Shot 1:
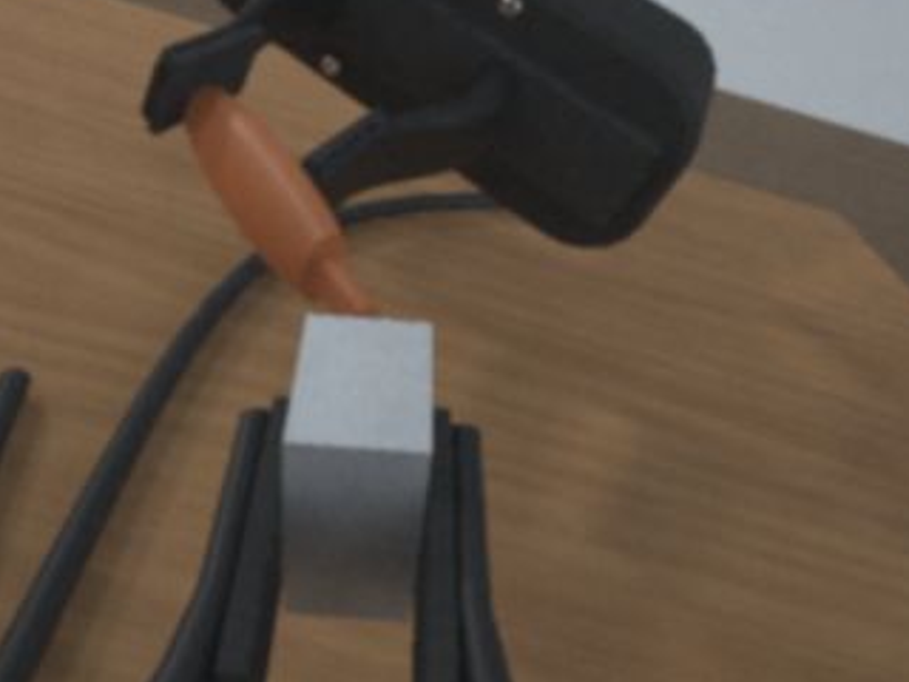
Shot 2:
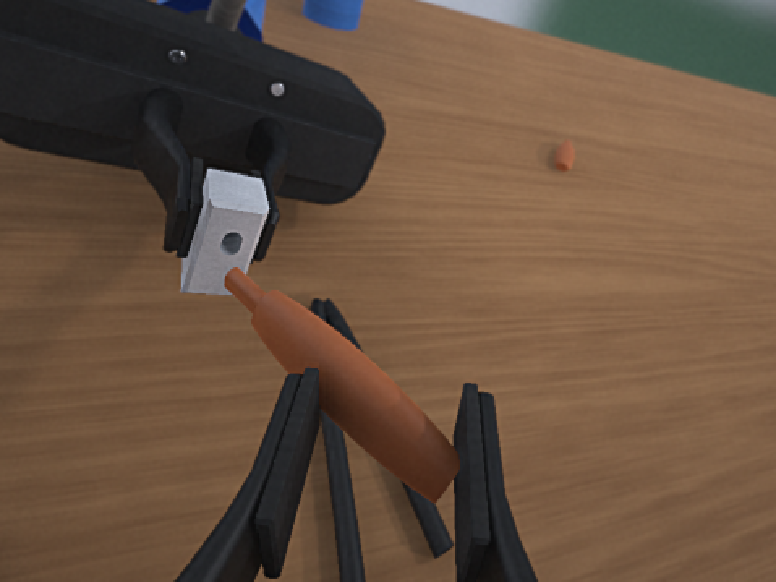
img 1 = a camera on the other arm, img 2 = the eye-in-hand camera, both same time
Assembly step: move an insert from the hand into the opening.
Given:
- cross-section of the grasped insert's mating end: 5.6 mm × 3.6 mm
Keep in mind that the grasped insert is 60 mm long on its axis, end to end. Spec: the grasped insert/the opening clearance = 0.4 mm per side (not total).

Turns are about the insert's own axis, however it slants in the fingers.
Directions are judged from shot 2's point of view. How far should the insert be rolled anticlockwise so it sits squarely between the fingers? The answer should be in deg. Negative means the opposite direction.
25

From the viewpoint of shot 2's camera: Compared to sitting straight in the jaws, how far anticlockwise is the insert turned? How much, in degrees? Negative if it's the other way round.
-25

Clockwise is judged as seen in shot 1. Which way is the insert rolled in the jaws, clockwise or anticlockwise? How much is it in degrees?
Anticlockwise, 25 degrees

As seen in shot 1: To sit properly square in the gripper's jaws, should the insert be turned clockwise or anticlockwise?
Clockwise
